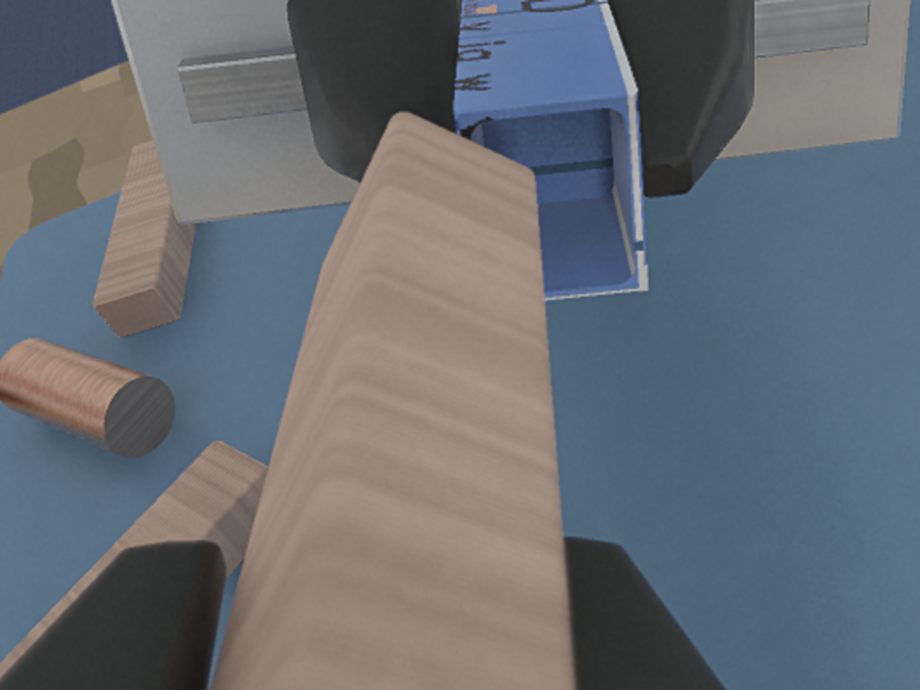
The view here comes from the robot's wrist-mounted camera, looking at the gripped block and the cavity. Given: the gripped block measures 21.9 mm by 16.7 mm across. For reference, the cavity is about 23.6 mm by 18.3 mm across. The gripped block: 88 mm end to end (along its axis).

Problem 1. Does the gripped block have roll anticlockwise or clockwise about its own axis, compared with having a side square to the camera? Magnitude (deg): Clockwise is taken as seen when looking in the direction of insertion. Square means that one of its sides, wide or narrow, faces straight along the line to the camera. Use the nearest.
Clockwise, 19 degrees
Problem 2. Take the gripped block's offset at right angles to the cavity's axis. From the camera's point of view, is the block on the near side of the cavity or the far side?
The near side.
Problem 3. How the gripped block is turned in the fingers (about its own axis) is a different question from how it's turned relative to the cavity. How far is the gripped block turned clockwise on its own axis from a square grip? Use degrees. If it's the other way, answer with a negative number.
26
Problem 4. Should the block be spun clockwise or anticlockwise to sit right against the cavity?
anticlockwise
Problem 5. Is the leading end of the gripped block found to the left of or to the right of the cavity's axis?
Left
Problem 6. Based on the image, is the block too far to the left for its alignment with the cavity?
Yes
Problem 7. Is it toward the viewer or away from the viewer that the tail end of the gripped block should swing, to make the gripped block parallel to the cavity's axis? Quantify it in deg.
Toward, 1 degree
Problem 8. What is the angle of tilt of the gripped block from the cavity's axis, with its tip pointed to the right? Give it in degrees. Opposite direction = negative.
0
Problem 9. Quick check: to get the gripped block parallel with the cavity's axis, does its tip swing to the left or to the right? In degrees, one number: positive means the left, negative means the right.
0
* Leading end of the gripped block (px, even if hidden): [427, 220]
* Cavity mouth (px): [556, 206]
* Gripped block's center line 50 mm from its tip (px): [392, 533]
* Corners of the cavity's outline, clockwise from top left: [468, 122], [625, 105], [636, 282], [492, 297]
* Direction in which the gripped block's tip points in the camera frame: [-0.04, -0.53, 0.84]
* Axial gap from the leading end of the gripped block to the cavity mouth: 11.8 mm
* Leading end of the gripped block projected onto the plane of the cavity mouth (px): [431, 177]
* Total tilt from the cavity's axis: 1 degree
